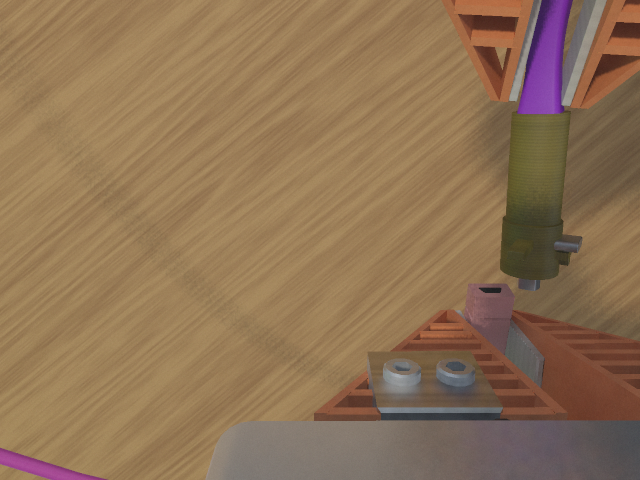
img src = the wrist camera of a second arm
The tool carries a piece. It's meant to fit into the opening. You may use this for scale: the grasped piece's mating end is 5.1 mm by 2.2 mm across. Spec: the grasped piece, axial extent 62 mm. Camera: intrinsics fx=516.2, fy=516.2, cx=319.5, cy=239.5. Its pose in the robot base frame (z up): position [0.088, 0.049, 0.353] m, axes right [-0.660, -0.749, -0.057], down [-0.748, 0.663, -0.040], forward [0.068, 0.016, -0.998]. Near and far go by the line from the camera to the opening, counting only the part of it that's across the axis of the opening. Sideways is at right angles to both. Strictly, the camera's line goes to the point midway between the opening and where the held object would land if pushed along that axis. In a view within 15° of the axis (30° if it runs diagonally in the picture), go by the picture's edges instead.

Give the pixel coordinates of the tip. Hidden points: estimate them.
[527, 288]
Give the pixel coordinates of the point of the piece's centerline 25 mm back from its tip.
[535, 182]
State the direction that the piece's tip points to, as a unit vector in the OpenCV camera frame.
[0.06, 0.94, 0.32]
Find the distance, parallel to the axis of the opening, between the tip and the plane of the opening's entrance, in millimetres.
1 mm
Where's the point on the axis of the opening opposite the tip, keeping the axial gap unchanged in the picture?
[491, 287]
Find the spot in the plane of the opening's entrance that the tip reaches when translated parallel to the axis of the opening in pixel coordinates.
[526, 290]
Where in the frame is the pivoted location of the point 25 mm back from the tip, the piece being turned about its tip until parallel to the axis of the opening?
[546, 185]
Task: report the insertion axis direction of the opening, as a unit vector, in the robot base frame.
[-0.65, 0.61, -0.45]
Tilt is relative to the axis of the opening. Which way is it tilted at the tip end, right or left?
right
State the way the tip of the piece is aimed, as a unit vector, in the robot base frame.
[-0.72, 0.59, -0.37]
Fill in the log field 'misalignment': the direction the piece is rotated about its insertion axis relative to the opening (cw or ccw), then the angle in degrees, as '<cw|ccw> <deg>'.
cw 33
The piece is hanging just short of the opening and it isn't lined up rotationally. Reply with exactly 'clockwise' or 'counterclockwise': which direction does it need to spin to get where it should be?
counterclockwise
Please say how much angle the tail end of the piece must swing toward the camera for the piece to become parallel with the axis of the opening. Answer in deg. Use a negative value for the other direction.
4
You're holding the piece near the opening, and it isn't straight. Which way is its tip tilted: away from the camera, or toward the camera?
toward
